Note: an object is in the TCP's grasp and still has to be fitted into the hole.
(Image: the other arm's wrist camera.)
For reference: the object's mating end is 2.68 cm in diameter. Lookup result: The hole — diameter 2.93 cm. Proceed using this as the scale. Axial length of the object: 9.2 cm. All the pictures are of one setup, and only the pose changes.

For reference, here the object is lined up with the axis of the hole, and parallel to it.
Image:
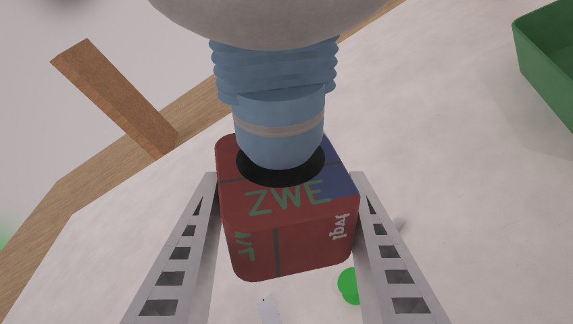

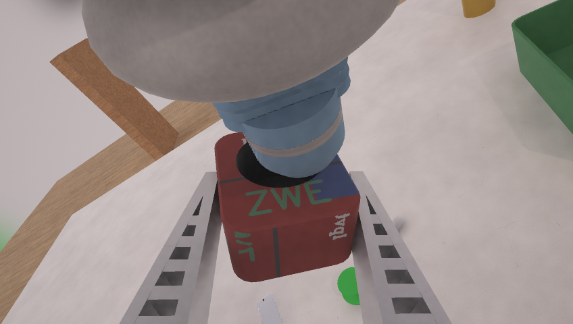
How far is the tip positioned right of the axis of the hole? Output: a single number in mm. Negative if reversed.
6.7
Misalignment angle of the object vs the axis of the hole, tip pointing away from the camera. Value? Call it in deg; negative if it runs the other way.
14
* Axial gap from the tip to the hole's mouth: 7.4 mm

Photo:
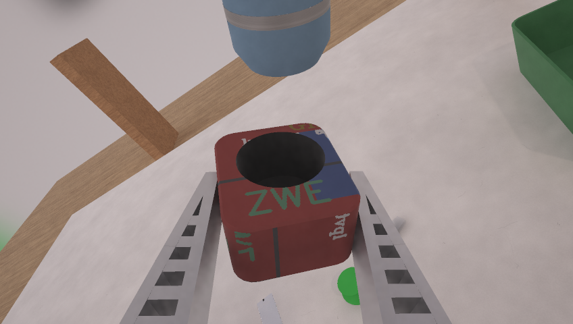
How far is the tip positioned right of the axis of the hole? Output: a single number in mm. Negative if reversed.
2.1
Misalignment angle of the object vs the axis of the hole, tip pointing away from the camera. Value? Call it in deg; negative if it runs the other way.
6
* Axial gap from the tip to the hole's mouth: 30.5 mm
